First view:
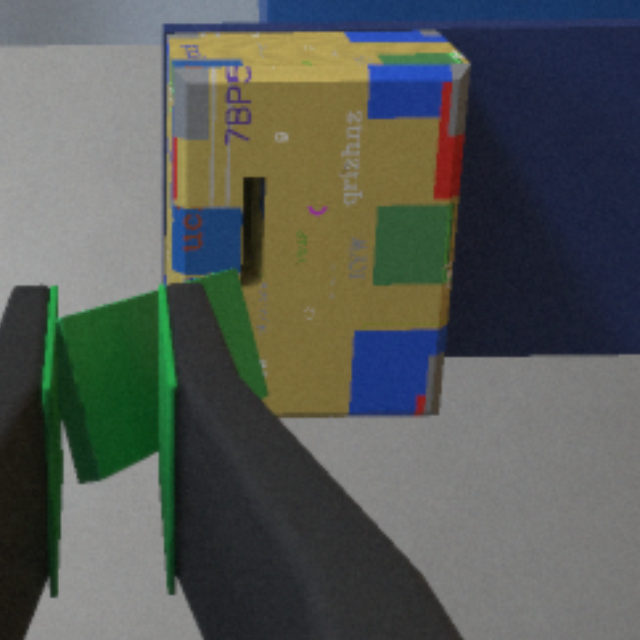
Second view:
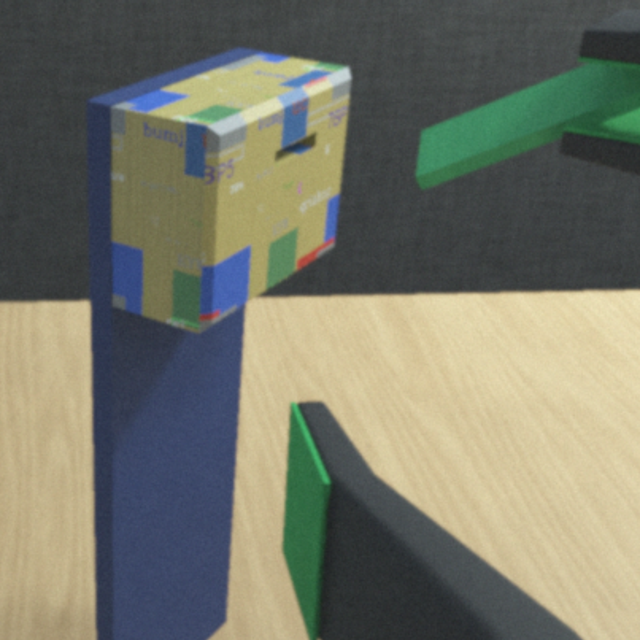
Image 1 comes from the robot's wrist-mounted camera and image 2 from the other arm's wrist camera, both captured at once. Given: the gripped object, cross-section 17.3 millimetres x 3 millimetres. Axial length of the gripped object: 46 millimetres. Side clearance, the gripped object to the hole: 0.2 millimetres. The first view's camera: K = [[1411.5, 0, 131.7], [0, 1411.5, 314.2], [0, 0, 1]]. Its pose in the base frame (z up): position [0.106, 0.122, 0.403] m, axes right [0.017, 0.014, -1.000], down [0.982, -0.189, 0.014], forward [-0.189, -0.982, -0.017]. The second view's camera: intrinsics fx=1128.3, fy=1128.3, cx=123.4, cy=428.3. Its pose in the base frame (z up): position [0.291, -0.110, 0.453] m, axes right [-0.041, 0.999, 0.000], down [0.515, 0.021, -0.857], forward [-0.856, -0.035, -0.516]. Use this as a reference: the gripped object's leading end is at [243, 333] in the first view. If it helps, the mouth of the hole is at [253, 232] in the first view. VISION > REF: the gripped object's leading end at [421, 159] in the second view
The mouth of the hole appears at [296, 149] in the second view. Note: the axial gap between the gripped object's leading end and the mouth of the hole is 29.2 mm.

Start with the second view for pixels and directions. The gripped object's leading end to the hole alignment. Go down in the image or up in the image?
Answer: Down
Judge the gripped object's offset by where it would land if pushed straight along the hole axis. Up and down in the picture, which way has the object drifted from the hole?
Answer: Up
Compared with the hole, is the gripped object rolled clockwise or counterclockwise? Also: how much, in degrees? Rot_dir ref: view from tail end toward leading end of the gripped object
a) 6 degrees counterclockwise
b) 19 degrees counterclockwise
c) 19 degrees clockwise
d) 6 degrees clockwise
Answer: b
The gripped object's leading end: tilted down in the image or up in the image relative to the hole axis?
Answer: Down
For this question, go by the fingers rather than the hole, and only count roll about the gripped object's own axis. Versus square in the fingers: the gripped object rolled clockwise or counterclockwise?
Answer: Counterclockwise
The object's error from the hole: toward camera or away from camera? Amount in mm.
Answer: Toward camera, 4.5 mm.
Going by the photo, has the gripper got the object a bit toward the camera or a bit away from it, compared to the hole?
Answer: A bit toward the camera, 4.5 mm.
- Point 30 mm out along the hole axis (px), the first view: [275, 312]
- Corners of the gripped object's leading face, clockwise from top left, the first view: [217, 272], [237, 267], [269, 395], [249, 399]
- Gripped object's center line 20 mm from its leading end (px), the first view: [177, 359]
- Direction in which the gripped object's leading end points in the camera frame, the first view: [0.47, -0.14, 0.87]
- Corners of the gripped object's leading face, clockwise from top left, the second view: [421, 131], [427, 143], [421, 190], [415, 177]
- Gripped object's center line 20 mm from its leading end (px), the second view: [524, 119]
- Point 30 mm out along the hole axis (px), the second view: [429, 176]
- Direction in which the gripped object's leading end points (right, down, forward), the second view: [-0.81, 0.24, 0.53]
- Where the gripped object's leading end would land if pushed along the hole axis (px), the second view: [289, 133]
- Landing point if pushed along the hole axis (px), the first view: [225, 254]
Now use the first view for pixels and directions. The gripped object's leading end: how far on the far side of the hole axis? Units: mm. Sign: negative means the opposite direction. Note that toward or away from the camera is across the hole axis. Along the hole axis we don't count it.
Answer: 2.2
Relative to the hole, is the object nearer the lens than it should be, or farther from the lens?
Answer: Farther
